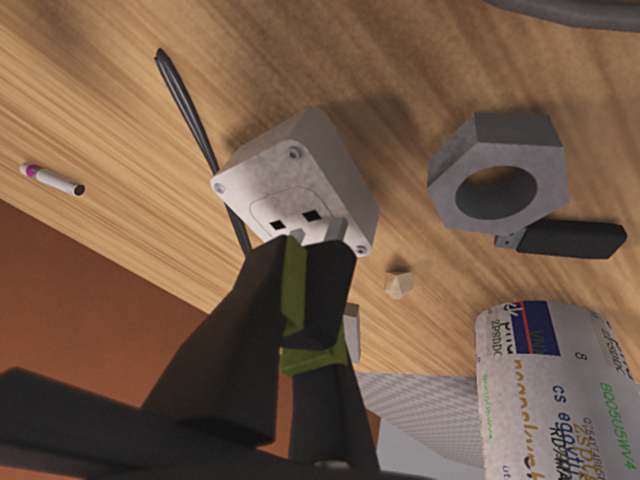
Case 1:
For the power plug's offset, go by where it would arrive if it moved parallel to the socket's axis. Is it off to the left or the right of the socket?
right
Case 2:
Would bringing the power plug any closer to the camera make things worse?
Yes
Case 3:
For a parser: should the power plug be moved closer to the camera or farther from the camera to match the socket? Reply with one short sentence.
It should be moved farther from the camera.
